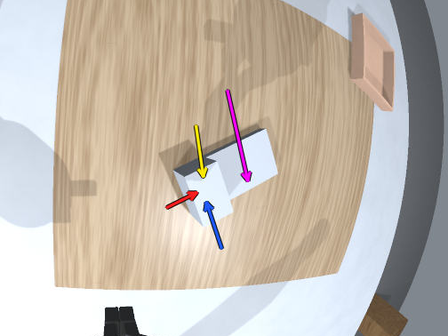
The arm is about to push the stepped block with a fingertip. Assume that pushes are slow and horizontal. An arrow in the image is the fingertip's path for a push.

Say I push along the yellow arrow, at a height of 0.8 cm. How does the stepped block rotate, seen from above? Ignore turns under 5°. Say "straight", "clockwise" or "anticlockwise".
anticlockwise

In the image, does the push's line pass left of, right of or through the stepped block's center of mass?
Left of it
